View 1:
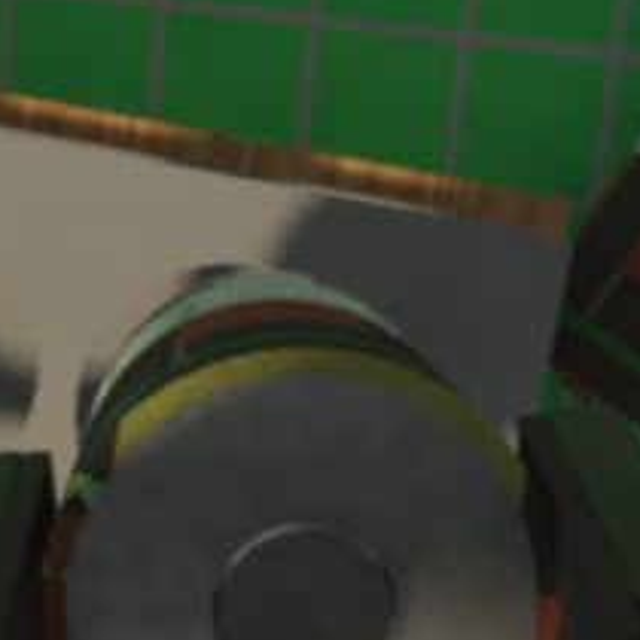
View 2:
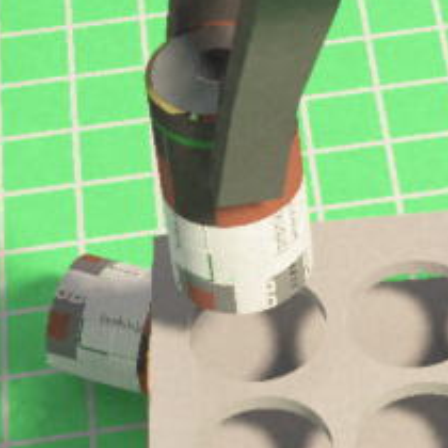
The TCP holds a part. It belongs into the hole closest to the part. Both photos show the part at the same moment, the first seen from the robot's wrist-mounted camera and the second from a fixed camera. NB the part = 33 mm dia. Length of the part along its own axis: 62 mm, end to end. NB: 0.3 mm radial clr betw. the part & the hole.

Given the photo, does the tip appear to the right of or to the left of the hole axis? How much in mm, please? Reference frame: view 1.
Right, 3.5 mm

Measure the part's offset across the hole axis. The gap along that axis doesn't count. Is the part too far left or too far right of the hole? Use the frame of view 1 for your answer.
right

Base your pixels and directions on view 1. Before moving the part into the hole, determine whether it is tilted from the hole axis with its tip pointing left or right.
Left

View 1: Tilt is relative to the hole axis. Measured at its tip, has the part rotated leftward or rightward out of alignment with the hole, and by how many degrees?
Leftward, 2.2°

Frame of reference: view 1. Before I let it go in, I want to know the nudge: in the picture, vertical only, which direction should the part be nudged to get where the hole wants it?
Down

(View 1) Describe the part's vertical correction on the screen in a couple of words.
Move it down
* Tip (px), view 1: [264, 441]
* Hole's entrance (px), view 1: [231, 420]
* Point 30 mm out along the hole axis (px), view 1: [226, 472]
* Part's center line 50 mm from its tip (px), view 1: [294, 567]
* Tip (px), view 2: [243, 263]
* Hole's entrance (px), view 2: [257, 326]
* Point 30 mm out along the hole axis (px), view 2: [245, 240]
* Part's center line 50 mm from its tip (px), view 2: [222, 105]
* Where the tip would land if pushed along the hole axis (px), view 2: [250, 316]
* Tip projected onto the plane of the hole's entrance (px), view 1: [264, 411]

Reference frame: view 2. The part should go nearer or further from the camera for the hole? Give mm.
Nearer, 3.4 mm.
